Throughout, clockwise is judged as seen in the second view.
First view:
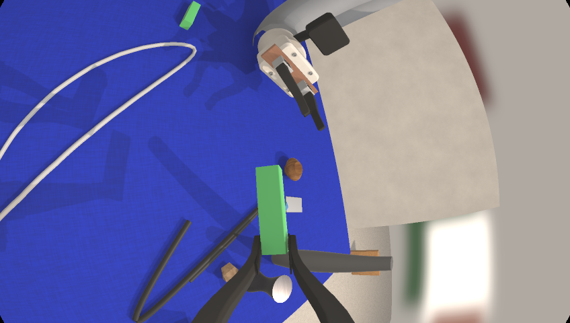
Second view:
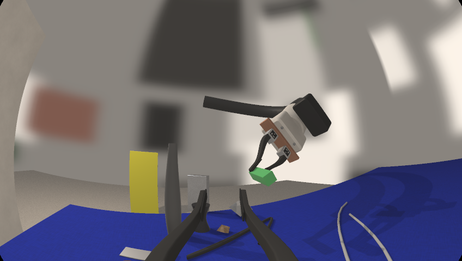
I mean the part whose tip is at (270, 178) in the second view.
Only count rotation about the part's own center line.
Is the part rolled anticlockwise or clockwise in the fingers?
Clockwise
